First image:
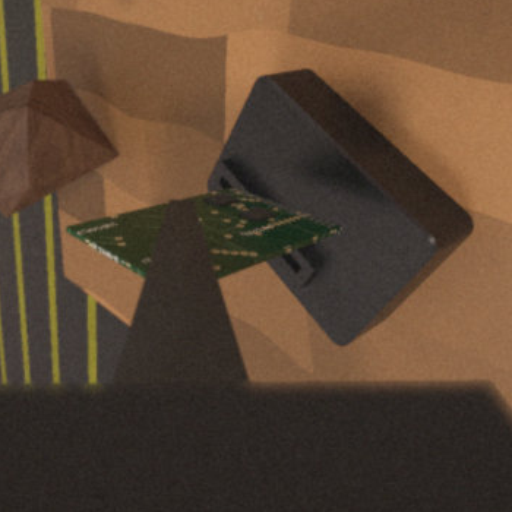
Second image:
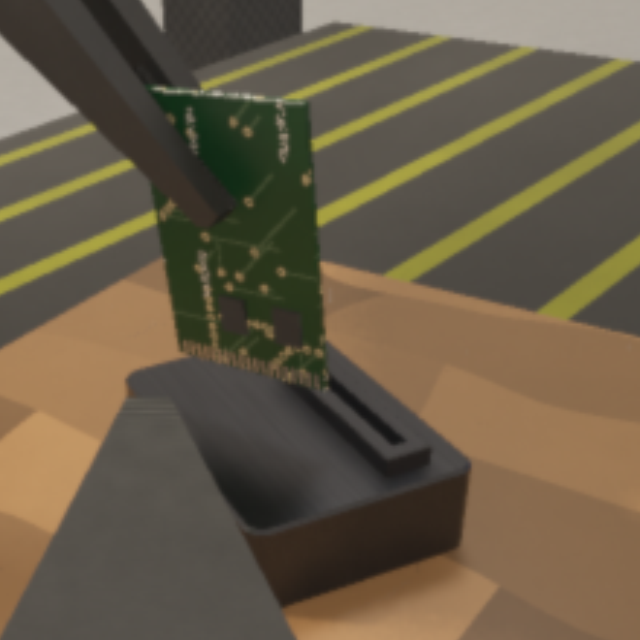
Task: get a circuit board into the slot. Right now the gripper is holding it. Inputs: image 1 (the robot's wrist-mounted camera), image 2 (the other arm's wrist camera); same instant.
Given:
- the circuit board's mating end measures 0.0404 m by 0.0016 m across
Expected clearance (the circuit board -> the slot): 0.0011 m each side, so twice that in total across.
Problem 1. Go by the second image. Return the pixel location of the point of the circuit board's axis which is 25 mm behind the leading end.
(238, 268)

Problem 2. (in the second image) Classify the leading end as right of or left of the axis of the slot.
left

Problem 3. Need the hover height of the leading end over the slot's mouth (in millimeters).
8.8

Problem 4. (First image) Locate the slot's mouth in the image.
(258, 222)

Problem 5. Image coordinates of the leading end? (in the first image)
(283, 207)

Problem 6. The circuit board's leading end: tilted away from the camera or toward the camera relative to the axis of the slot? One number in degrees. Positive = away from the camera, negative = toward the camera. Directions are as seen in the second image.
+3

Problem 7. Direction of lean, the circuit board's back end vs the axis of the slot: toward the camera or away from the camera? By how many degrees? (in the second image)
3 degrees toward

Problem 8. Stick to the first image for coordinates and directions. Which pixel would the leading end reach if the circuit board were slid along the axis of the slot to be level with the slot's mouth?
(302, 200)

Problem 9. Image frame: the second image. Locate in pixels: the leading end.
(251, 369)

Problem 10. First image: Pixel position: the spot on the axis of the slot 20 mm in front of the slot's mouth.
(213, 239)

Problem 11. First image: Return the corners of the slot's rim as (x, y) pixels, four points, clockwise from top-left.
(222, 175), (301, 267), (296, 274), (218, 183)

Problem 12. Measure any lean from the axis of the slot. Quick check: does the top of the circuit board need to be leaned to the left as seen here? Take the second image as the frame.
No.

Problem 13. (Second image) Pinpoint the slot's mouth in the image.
(349, 399)

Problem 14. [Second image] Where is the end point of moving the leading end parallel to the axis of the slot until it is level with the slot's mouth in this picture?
(251, 403)

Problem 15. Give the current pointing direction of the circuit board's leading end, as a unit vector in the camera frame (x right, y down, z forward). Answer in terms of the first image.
[0.72, -0.16, 0.67]

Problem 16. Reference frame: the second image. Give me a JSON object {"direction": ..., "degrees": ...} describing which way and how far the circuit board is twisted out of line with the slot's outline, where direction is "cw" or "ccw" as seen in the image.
{"direction": "ccw", "degrees": 29}

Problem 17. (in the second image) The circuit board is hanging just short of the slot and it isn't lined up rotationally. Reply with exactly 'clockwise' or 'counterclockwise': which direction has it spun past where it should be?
counterclockwise

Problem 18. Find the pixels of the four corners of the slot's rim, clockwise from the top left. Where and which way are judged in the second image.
(298, 361), (312, 357), (407, 441), (392, 446)
